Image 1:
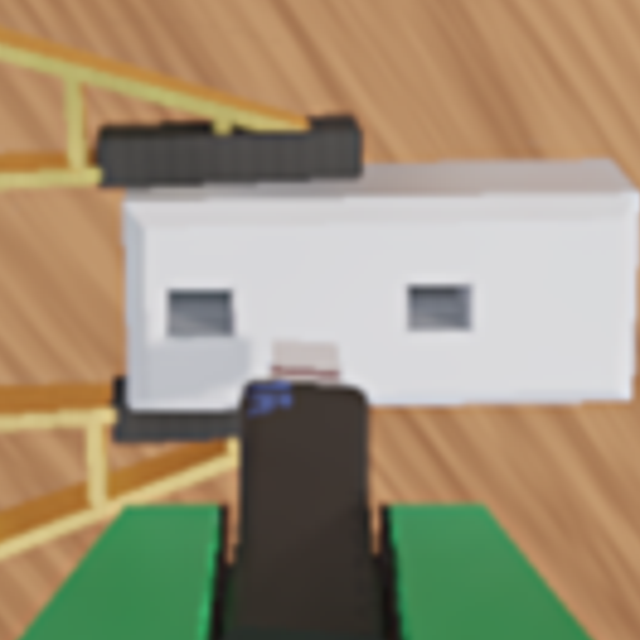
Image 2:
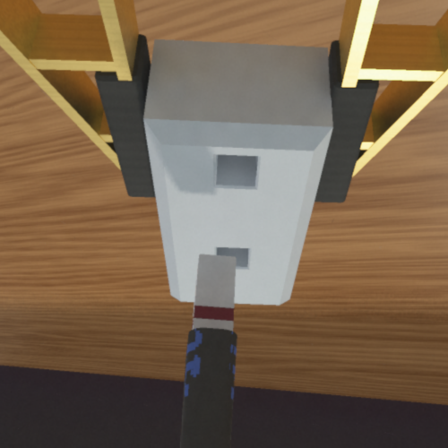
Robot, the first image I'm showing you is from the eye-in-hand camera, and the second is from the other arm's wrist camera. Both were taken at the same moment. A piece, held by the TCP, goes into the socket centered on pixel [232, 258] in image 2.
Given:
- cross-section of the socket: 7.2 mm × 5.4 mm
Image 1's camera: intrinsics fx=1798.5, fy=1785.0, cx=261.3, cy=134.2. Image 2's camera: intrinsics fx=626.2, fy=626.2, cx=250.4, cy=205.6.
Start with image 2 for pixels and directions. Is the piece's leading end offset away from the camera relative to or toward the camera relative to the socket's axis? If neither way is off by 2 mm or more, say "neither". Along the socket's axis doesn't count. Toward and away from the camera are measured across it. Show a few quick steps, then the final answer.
Image 2: tip at [215, 266], socket at [232, 258]
Image 1: tip at [303, 362], socket at [438, 308]
Let g be the gap along the axis, d the offset away from image 2's camera, and s the offset to the right in image 2
s ≈ -2.5 mm
In image 2 it looks 1.2 mm out along the axis: 0.89 g + 0.45 d + 0.01 s = 1.2
In image 1 it looks -14.7 mm across the axis (right is positive): 0.94 d + 0.34 s = -14.7
Solving: g = 8.8 mm, d = -14.7 mm
Answer: Toward

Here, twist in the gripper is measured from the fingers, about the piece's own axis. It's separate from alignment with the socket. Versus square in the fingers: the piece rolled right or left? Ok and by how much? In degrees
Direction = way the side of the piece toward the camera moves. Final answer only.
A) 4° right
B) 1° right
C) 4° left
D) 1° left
A

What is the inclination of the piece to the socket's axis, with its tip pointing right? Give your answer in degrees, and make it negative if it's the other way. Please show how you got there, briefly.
Tip at [215, 266]
20 mm back along its center line: [206, 411]
If it were straight, that would be at [207, 413]
The difference has a component of 1.4 px left
At about 8.18 px/mm, that's 1.4 / 8.18 = 0.2 mm
Its tail end leans asin(0.2 / 20) = 1° that way, so its tip points right
Answer: +1

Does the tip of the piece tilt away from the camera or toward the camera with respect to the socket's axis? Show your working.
Tip at [215, 266]
20 mm back along its center line: [206, 411]
If it were straight, that would be at [207, 413]
The difference has a component of 1.9 px toward the camera
At about 1.97 px/mm, that's 1.9 / 1.97 = 1.0 mm
Its tail end leans asin(1.0 / 20) = 3° that way, so its tip points away from the camera
Answer: Away

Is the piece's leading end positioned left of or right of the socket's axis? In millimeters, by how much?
Left, 2.5 mm

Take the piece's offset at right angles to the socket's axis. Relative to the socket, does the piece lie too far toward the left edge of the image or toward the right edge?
It lies too far toward the left edge.

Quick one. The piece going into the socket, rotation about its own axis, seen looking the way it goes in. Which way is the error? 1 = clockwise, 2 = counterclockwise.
1

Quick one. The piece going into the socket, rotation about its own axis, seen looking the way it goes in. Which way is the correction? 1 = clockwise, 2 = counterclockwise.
2
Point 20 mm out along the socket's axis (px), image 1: [464, 380]
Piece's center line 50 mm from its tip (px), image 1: [304, 616]
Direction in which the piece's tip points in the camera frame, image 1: [0.02, -0.26, 0.97]
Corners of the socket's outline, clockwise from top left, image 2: [216, 247], [249, 249], [247, 268], [216, 267]
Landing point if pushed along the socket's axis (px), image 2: [218, 212]
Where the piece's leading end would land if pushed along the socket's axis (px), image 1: [299, 332]
